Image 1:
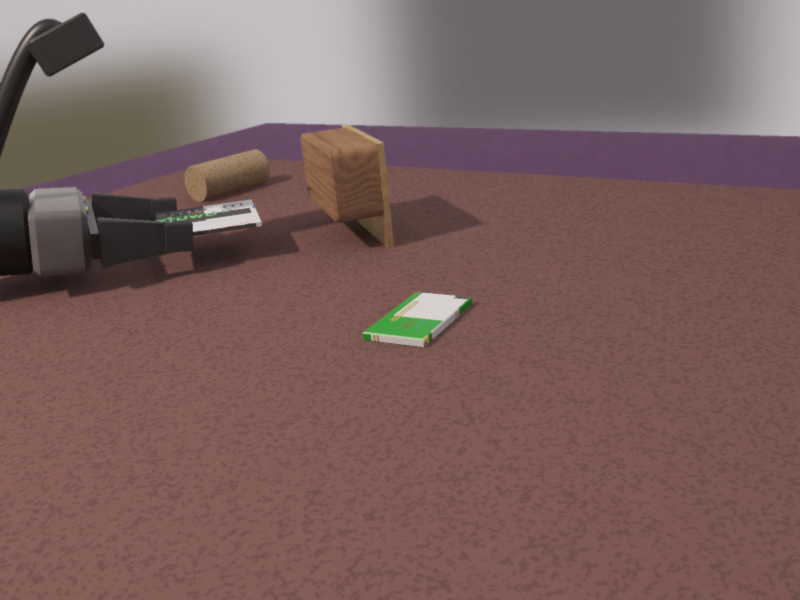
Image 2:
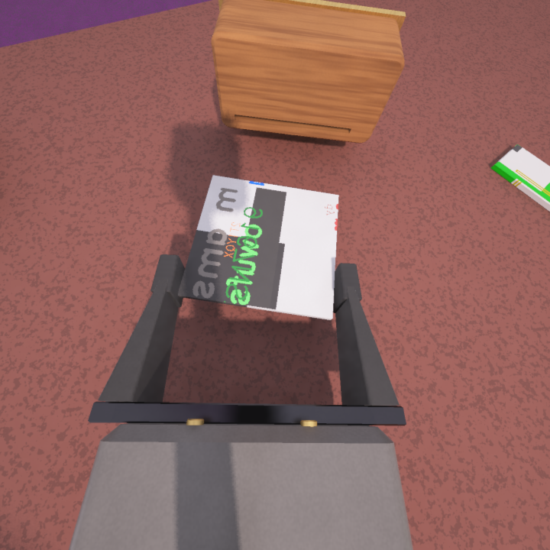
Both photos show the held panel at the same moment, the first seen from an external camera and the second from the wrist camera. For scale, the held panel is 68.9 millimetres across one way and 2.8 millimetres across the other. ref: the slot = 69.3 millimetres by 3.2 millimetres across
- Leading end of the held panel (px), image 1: (256, 212)
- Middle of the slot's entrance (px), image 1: (319, 197)
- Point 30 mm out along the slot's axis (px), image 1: (276, 204)
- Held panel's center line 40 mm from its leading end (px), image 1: (198, 220)
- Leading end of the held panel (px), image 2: (275, 186)
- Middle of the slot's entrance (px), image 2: (293, 124)
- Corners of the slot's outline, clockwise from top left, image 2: (234, 114), (351, 128), (349, 133), (234, 119)
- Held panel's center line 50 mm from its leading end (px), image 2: (261, 269)
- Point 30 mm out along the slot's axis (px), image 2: (290, 162)
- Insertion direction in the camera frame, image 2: [0.08, -0.93, 0.37]
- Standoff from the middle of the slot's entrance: 43 mm
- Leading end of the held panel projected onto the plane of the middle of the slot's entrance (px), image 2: (281, 130)
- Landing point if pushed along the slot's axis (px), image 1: (317, 201)

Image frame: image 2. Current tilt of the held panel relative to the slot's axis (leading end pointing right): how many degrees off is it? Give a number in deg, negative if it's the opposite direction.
3

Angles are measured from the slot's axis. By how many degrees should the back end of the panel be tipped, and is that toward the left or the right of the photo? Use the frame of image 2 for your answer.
3°, toward the right.

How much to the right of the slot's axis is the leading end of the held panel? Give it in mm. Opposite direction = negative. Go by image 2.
-7

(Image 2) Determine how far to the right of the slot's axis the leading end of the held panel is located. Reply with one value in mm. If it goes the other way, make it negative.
-7

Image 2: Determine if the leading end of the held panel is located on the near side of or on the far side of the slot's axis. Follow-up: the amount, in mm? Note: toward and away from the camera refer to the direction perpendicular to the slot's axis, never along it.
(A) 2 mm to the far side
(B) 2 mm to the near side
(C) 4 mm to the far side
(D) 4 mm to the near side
C

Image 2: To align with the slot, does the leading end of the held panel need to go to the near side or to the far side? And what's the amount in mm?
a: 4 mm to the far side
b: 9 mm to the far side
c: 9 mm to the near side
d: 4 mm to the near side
d
